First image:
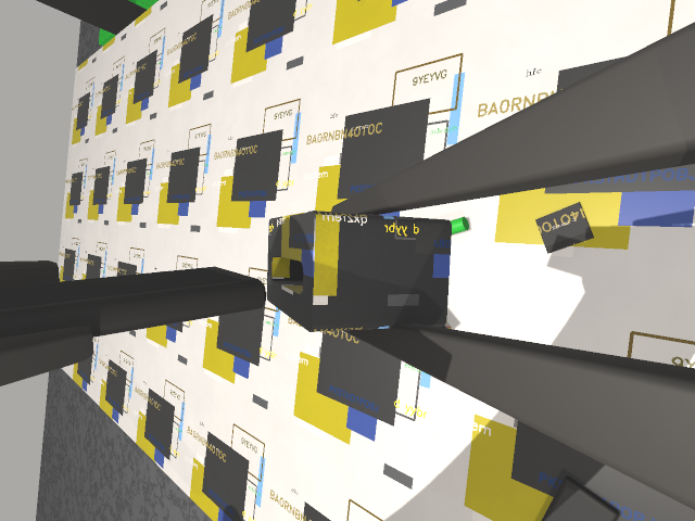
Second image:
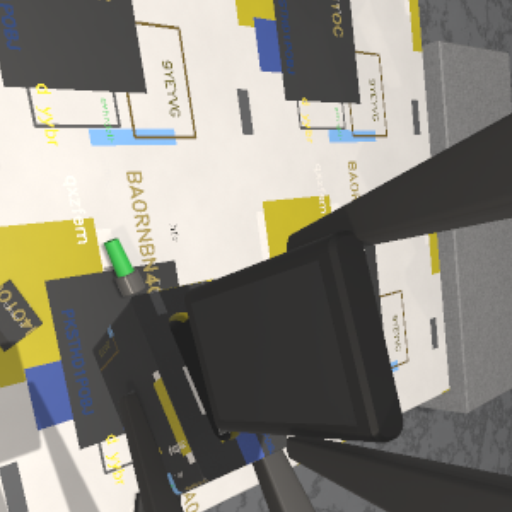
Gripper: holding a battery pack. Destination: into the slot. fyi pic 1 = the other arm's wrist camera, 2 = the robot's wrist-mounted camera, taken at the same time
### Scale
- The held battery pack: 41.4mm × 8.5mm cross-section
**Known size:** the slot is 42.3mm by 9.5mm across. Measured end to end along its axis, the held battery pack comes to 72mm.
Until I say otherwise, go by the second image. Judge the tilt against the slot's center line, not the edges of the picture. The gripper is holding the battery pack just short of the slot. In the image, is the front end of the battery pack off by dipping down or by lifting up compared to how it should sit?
up

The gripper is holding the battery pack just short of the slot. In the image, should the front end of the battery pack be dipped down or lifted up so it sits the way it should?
down

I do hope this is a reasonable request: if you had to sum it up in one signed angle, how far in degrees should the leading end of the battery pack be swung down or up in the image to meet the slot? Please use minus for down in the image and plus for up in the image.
-16°

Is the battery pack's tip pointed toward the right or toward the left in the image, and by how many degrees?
Toward the left, 3°

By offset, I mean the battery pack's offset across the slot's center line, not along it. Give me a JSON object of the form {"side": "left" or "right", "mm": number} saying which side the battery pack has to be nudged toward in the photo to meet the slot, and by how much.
{"side": "right", "mm": 4.2}

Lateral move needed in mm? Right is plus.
4.2 mm

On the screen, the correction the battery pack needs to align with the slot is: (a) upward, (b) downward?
(a) upward

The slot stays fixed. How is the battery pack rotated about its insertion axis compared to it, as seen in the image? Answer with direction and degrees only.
clockwise 2 degrees

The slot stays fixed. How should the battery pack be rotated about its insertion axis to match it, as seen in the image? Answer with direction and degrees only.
counterclockwise 2 degrees

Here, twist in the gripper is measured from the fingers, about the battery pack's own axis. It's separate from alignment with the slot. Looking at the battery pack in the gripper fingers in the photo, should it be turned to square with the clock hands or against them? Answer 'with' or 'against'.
with

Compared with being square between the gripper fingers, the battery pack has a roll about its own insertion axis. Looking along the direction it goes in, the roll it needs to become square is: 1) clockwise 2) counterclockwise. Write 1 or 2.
1
